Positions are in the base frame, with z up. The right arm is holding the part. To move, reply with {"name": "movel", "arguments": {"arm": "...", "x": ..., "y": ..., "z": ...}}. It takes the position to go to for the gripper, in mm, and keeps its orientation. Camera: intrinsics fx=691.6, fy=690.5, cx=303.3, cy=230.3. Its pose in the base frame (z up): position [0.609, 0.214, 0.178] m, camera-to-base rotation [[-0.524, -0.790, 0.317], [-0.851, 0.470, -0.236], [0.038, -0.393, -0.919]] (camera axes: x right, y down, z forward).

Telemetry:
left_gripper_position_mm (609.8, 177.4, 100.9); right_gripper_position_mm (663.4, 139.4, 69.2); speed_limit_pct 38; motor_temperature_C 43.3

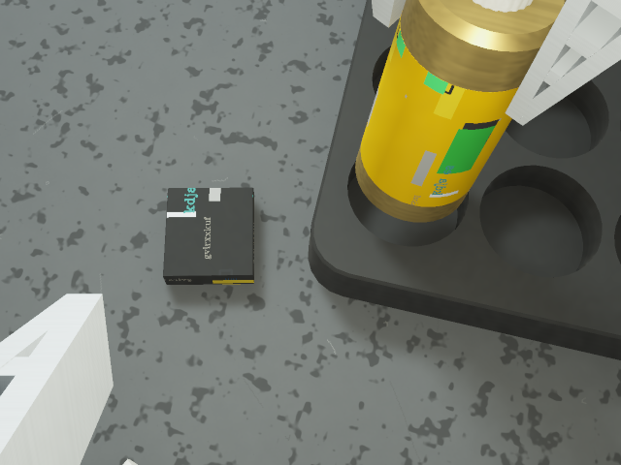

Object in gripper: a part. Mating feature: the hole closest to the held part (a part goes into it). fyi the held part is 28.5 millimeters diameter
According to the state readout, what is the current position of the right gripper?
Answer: (663.4, 139.4, 69.2)
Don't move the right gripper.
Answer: {"name": "movel", "arguments": {"arm": "right", "x": 663.4, "y": 139.4, "z": 69.2}}
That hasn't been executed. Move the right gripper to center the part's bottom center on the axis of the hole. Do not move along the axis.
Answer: {"name": "movel", "arguments": {"arm": "right", "x": 663.3, "y": 138.2, "z": 69.2}}
